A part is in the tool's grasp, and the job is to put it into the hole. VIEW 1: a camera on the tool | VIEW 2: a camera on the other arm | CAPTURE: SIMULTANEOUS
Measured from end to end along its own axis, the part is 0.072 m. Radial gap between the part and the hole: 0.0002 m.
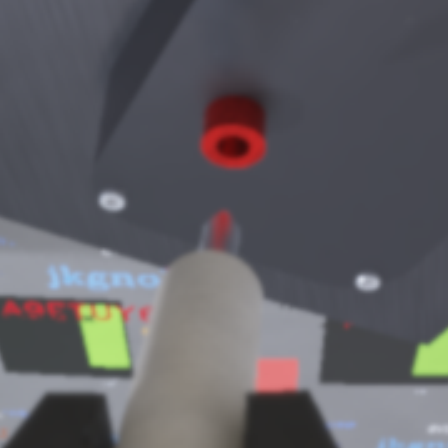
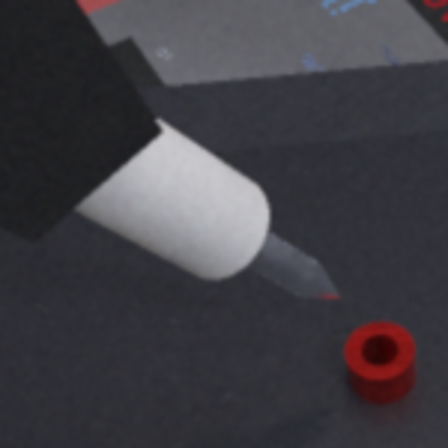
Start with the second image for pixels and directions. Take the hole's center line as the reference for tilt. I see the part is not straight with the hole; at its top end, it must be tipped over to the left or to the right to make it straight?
It must be tipped to the right.

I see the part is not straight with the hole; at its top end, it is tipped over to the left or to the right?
It is tipped to the left.

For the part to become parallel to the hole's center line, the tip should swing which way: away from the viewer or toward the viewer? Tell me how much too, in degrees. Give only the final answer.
Toward, 14 degrees

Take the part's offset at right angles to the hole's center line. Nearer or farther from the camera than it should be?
nearer
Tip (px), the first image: [225, 211]
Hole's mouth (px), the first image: [233, 147]
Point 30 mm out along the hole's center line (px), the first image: [223, 323]
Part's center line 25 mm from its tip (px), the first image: [210, 297]
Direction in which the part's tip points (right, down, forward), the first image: [0.00, -0.33, 0.94]
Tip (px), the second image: [336, 296]
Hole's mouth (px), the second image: [379, 350]
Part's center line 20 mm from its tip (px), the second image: [248, 243]
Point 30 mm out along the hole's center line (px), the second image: [364, 203]
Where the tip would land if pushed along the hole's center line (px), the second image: [346, 369]
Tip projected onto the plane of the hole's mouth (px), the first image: [230, 122]

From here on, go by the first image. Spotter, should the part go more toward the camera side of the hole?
No

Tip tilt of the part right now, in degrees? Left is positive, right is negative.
-3°
